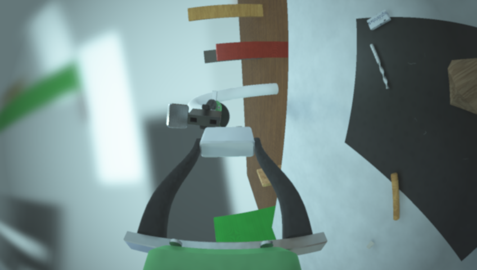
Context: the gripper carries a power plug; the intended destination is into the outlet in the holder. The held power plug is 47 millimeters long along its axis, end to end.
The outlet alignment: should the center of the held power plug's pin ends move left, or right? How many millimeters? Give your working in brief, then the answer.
Tip at (228, 127), outlet at (203, 120)
Gap along the axis ≈ 7.4 mm
Pushed straight in, it lands at (228, 125)
Its miss has a component of 25.7 px right
Scale that way ≈ 0.91 px/mm
Offset = 25.7 / 0.91 = 28.2 mm
=> 28.2 mm left
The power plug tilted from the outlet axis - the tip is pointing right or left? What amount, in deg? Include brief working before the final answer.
Tip at (228, 127)
30 mm back along its center line: (227, 140)
If it were straight, that would be at (227, 140)
The difference has a component of 0.0 px left
At about 1.11 px/mm, that's 0.0 / 1.11 = 0.0 mm
Its rear end leans asin(0.0 / 30) = 0° that way
=> 0°
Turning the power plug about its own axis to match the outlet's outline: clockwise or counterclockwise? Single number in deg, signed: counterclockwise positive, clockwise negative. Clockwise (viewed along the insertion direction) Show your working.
Across its tip, its midline runs from (215, 128) to (241, 127)
Matched to the outlet, that would run from (215, 126) to (241, 129)
So it's rolled about 8° counterclockwise
=> -8
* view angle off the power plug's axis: 22°
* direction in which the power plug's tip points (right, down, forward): [-0.03, -0.42, 0.91]
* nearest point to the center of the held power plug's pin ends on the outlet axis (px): (202, 123)
